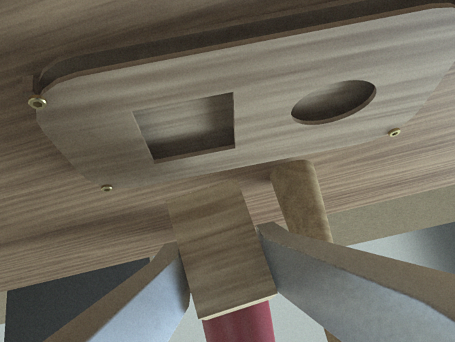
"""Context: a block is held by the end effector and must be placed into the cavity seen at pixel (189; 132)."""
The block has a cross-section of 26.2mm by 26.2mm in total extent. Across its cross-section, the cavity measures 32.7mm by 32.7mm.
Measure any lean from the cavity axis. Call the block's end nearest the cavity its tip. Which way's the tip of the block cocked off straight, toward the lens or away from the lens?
Toward
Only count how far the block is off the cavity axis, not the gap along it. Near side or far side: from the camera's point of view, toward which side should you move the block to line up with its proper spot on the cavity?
Near side
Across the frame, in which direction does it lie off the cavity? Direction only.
right
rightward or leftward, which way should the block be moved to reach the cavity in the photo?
leftward
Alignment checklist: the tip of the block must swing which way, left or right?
right
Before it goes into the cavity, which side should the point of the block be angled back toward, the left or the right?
It should be angled back toward the right.
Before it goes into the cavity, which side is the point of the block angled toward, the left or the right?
It's angled toward the left.
